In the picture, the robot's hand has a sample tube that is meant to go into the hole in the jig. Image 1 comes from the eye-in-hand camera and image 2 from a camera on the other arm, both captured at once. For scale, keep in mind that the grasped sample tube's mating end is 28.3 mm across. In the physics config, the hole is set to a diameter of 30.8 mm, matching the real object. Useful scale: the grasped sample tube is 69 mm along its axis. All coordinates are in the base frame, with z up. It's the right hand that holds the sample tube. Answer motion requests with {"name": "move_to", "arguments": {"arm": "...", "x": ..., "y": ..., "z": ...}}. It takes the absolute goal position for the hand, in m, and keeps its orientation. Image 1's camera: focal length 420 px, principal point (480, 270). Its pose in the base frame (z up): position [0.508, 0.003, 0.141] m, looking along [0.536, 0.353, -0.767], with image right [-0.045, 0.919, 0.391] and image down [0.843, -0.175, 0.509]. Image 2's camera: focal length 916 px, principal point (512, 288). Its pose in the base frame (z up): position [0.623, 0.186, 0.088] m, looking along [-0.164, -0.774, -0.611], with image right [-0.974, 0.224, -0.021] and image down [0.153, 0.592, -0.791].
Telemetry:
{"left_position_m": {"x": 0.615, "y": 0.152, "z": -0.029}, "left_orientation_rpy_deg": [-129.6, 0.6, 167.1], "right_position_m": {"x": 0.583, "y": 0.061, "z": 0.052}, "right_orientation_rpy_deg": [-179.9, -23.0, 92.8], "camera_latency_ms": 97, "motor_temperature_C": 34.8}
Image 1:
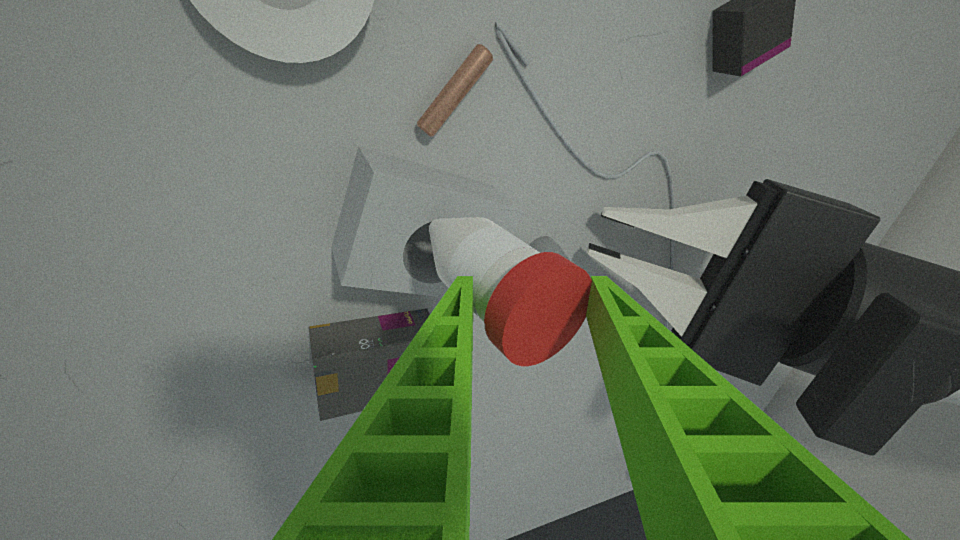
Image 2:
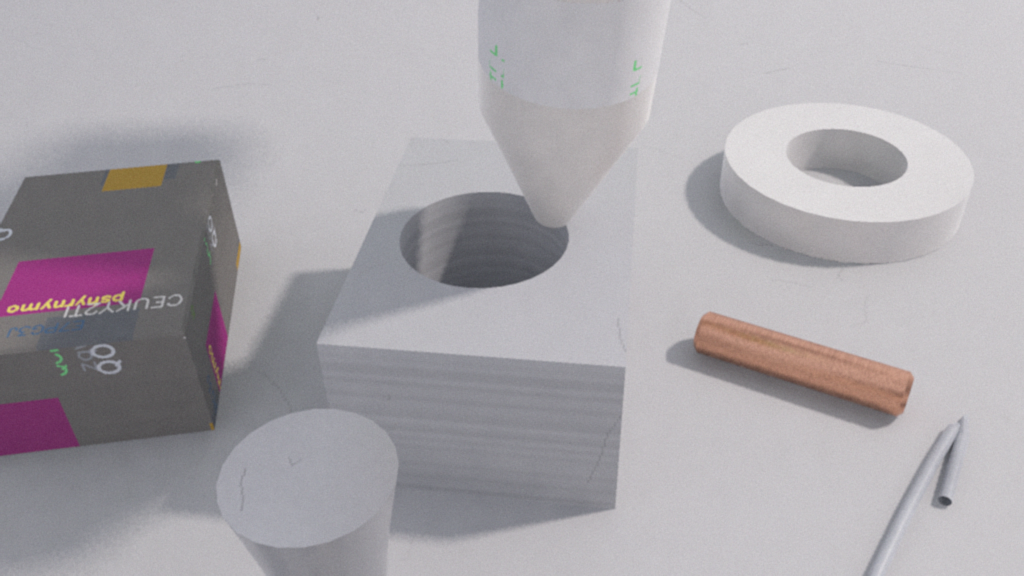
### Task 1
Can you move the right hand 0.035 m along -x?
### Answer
{"name": "move_to", "arguments": {"arm": "right", "x": 0.548, "y": 0.061, "z": 0.052}}
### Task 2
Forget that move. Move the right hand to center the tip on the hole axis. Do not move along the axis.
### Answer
{"name": "move_to", "arguments": {"arm": "right", "x": 0.596, "y": 0.062, "z": 0.052}}
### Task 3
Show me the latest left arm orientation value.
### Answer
[-129.6, 0.6, 167.1]
